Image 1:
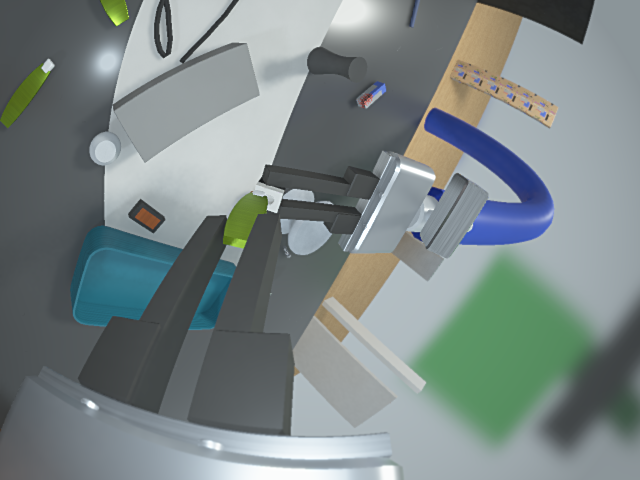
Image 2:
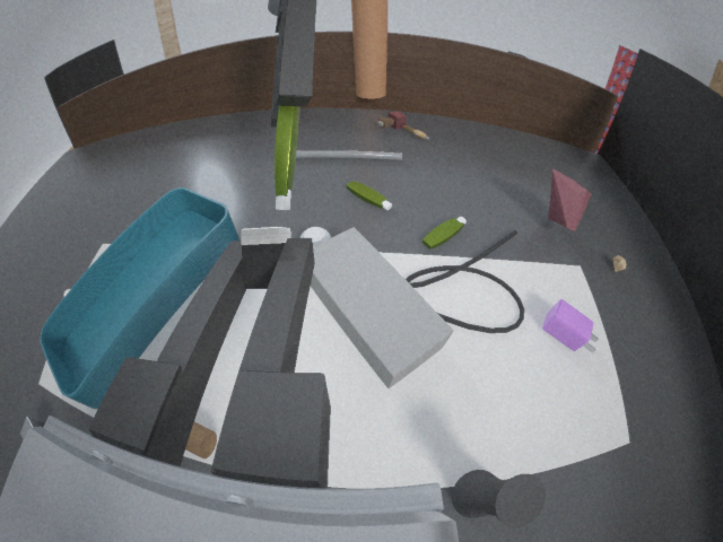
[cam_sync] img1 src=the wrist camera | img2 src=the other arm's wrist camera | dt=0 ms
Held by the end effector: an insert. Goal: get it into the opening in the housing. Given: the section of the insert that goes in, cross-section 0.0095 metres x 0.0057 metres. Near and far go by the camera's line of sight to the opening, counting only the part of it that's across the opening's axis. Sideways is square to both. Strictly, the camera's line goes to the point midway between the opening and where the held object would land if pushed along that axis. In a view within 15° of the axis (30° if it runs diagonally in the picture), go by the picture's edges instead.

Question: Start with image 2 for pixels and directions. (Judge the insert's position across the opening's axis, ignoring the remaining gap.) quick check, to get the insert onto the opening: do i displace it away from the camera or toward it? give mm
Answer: toward the camera, 2.7 mm
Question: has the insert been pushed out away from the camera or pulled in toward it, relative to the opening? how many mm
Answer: pushed out away from the camera, 2.7 mm
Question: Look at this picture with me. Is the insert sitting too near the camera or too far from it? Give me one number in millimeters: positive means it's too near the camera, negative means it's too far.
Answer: -2.7 mm
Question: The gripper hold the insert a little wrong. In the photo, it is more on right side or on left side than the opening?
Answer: Right side
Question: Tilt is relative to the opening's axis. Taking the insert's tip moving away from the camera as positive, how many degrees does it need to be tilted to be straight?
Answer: -3°
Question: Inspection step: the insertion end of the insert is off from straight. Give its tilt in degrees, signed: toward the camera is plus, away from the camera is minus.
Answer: -3°
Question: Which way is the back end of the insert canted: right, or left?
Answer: It's canted right.
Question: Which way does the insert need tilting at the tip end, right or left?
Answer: Right
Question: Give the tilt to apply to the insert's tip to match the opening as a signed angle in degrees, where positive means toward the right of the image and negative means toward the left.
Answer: +3°
